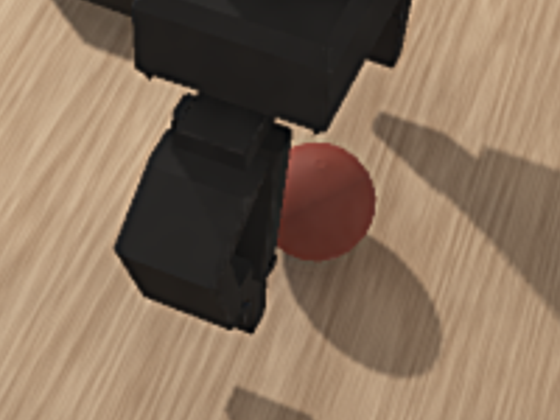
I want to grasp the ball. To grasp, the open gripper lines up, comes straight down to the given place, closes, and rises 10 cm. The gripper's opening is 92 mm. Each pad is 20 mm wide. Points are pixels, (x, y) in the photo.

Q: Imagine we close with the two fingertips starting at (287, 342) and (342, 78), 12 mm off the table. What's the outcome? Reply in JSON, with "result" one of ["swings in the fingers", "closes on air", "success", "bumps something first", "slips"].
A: {"result": "success"}
